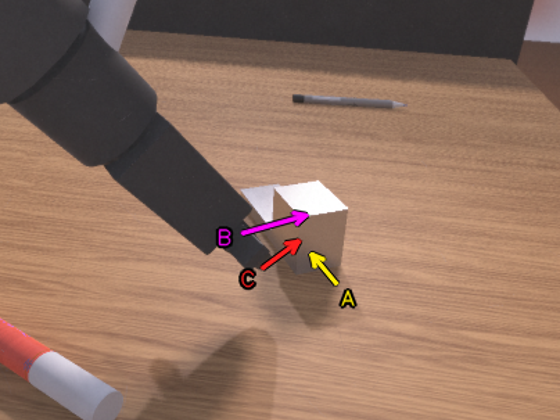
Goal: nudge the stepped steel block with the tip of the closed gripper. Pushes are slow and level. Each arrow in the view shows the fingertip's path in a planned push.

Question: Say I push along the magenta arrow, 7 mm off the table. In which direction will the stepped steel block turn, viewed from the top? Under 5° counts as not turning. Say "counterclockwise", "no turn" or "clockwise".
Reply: clockwise

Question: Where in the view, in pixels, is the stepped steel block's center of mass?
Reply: (297, 221)

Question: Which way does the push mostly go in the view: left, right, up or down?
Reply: right
